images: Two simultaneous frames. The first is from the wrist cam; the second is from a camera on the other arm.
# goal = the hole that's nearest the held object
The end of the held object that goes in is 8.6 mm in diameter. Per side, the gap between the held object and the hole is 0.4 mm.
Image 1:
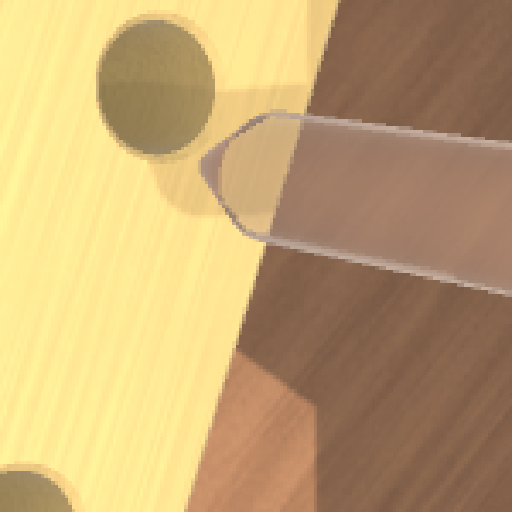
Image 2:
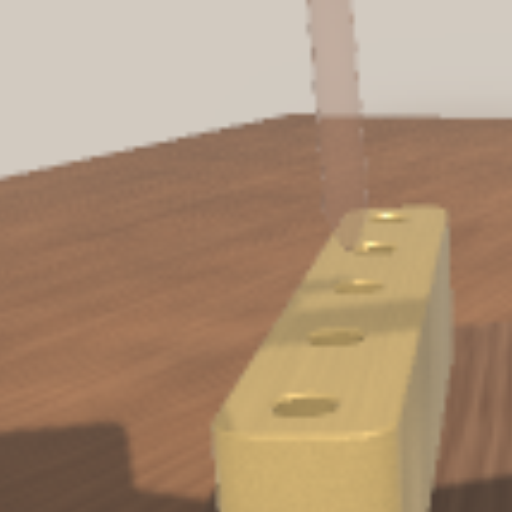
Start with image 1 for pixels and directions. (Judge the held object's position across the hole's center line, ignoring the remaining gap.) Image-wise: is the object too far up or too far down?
Too far down
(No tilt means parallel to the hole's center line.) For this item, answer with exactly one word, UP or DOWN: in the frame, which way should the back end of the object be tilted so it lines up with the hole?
UP
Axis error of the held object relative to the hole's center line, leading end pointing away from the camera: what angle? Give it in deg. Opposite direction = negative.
0
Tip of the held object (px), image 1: [212, 166]
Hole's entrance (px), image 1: [161, 87]
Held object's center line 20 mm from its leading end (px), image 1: [386, 196]
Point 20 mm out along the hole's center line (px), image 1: [325, 78]
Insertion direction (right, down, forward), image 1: [-0.61, 0.00, 0.79]
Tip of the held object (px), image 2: [349, 249]
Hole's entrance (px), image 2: [358, 287]
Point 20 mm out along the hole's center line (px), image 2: [352, 185]
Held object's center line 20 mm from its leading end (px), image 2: [341, 147]
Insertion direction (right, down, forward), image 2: [0.06, 0.99, 0.16]
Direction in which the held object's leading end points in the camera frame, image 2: [0.08, 0.99, 0.06]
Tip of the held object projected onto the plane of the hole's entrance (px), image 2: [351, 281]
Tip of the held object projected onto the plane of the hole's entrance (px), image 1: [164, 166]
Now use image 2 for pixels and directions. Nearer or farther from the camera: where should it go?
nearer
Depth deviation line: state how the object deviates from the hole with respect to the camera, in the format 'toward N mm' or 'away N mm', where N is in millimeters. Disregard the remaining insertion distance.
away 5.3 mm
